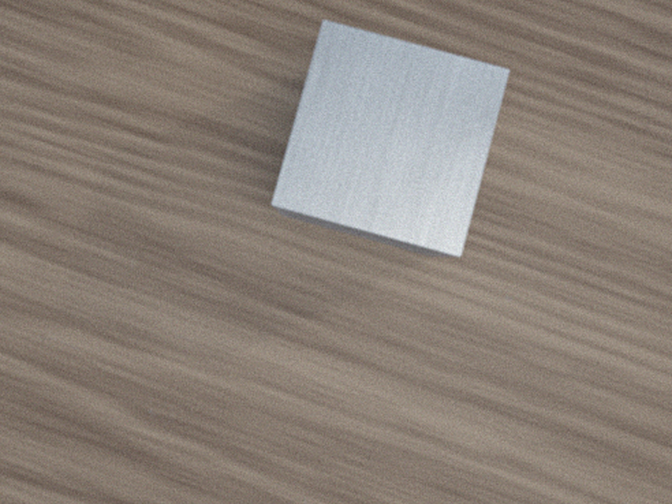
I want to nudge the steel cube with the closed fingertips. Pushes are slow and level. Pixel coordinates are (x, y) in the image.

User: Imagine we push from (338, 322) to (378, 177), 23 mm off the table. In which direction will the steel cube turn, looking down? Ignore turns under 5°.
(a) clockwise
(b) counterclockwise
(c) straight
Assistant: c
